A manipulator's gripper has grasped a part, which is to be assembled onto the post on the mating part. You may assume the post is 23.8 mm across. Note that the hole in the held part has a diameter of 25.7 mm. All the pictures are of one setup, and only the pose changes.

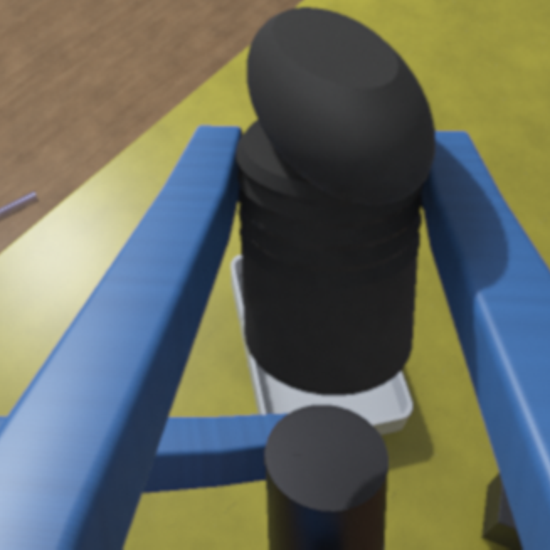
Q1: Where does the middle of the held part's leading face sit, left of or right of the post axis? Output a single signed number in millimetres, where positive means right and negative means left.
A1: 0.1

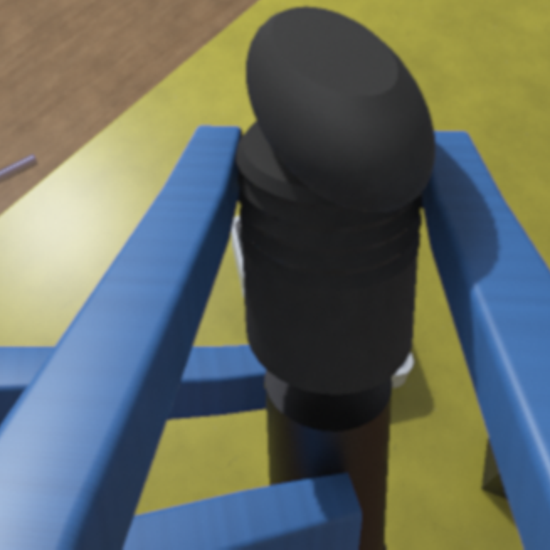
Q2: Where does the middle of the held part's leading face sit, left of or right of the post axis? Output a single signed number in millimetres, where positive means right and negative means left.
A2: 0.0

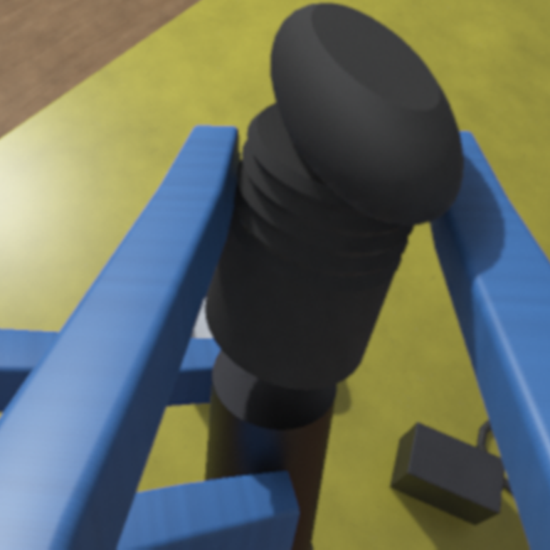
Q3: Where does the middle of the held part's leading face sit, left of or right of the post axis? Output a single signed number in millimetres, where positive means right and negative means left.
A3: 0.7

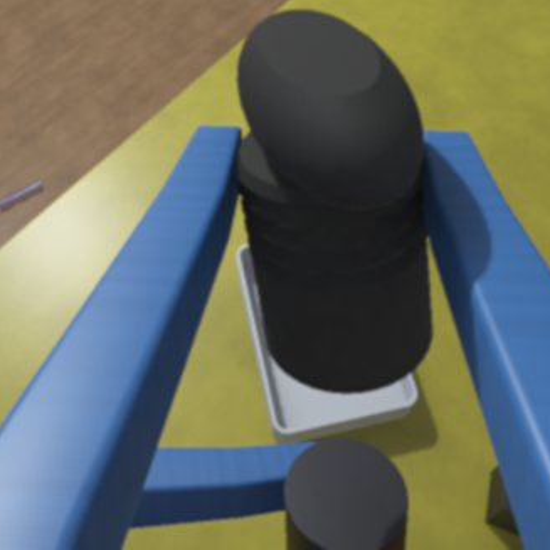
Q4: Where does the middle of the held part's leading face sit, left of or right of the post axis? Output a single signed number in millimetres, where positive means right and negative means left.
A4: -0.3

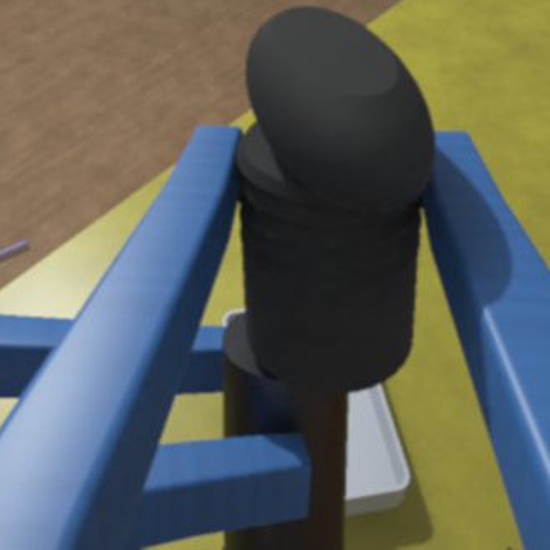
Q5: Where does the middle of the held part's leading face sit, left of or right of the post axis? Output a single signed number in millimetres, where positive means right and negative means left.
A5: 7.7

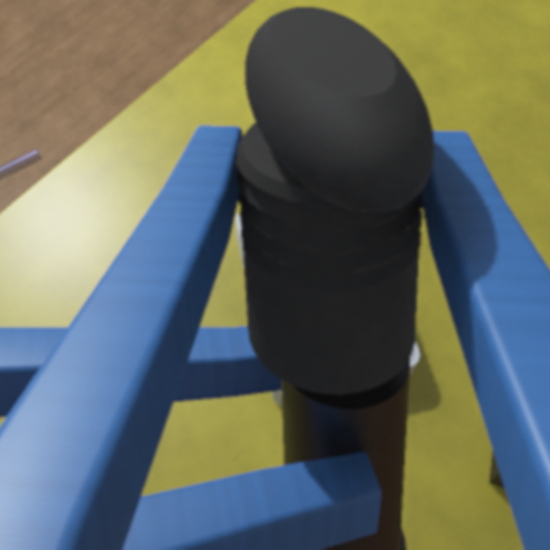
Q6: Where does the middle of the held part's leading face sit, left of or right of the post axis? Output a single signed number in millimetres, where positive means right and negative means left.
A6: -2.6
